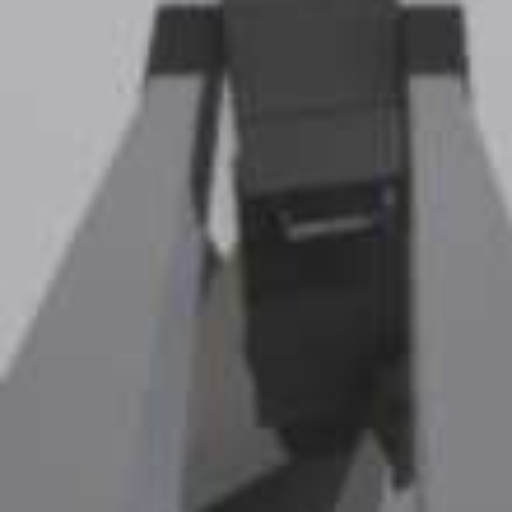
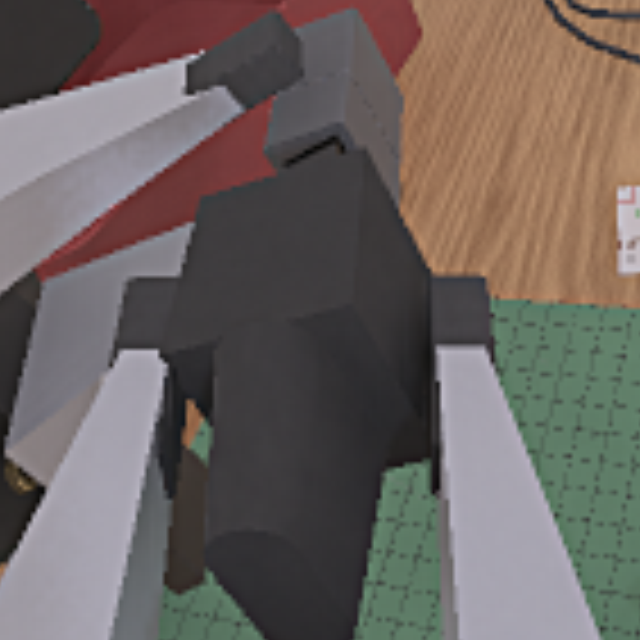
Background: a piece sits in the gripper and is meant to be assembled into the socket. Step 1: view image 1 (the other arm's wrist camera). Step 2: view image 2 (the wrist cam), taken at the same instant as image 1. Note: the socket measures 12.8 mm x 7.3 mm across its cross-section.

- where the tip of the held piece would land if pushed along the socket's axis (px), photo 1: (331, 134)
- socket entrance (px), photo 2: (331, 185)
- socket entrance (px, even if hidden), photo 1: (317, 142)
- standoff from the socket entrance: 2.9 mm
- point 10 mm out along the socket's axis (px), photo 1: (321, 210)
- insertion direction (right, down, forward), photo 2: [0.04, -0.53, 0.85]
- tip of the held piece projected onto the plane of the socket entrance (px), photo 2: (332, 174)
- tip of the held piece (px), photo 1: (332, 154)
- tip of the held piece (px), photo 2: (330, 191)
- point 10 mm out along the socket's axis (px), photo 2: (324, 248)
